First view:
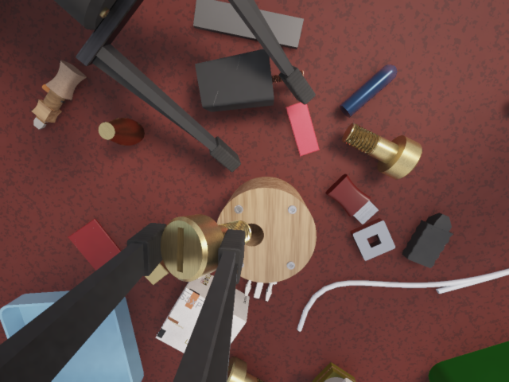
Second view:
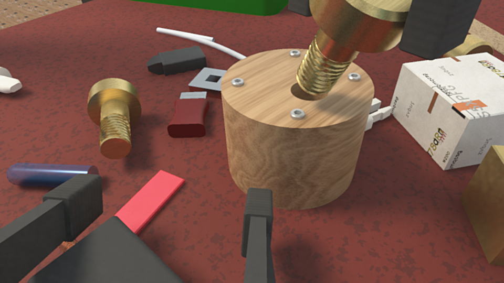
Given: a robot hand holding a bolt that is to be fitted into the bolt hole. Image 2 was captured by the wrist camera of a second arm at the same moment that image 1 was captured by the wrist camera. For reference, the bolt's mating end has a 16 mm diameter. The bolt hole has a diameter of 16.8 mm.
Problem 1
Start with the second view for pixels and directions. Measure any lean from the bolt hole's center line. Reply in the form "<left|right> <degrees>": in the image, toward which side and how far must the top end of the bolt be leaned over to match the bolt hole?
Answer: left 16
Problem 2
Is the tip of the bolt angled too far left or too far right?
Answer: Too far left
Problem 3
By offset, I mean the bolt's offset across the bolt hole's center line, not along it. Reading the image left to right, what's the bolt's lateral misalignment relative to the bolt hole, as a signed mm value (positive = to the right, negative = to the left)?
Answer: +1.5 mm
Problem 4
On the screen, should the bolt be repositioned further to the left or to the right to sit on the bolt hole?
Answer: It should be repositioned further to the left.
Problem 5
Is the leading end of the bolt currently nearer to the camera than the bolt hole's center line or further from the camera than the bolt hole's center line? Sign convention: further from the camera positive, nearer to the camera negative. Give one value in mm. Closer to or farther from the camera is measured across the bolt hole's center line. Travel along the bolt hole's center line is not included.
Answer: -8.2
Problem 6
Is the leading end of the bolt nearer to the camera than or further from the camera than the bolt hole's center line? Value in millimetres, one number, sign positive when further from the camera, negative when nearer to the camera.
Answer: -8.2
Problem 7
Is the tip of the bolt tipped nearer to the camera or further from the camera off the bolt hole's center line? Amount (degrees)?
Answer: Further, 24°
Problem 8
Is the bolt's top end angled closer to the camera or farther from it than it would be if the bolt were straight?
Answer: It's angled closer to the camera.
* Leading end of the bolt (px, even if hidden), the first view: (241, 232)
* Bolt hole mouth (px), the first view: (251, 235)
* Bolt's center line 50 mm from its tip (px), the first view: (182, 249)
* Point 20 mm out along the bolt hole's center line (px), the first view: (249, 247)
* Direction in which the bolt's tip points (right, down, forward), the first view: [0.50, -0.03, 0.87]
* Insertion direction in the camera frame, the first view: [0.05, -0.22, 0.97]
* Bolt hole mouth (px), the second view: (309, 90)
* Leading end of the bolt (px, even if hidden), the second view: (314, 79)
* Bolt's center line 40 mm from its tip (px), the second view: (362, 3)
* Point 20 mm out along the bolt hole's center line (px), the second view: (313, 47)
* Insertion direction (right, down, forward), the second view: [0.03, 0.76, 0.65]
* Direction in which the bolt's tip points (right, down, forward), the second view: [-0.18, 0.38, 0.91]
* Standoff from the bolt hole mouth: 10.3 mm
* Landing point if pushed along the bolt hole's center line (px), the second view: (311, 100)
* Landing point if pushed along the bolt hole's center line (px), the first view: (243, 226)
